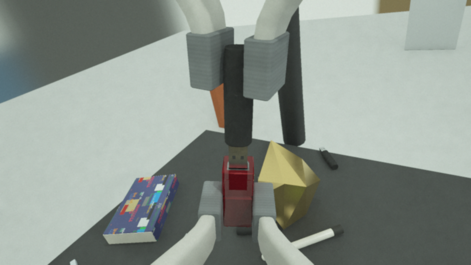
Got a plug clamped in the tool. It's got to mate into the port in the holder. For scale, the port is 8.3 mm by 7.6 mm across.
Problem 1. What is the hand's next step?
It's lined up and straight, so slide it straight in.
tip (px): (238, 163)
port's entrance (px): (238, 163)
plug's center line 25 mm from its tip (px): (238, 112)
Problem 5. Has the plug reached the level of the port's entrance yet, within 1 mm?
yes
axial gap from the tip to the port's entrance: 0.000 m
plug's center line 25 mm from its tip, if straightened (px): (238, 112)
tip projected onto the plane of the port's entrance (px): (238, 163)
